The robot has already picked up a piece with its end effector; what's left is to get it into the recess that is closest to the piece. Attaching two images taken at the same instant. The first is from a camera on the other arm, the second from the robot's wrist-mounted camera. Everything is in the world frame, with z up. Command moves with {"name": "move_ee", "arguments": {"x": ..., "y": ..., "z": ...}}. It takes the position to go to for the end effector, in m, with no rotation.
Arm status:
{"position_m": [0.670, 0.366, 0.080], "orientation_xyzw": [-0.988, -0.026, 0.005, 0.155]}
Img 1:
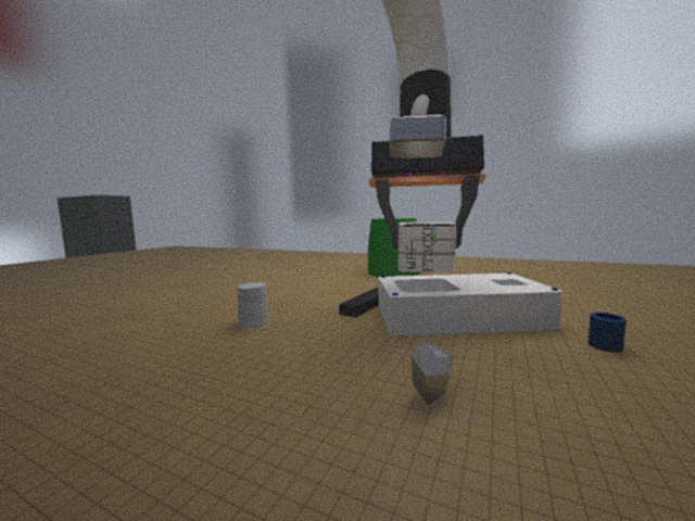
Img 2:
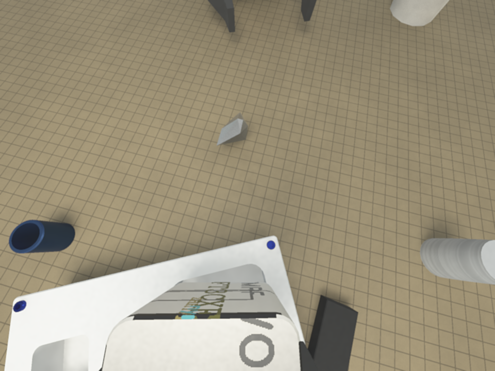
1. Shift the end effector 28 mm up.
{"name": "move_ee", "arguments": {"x": 0.670, "y": 0.366, "z": 0.108}}
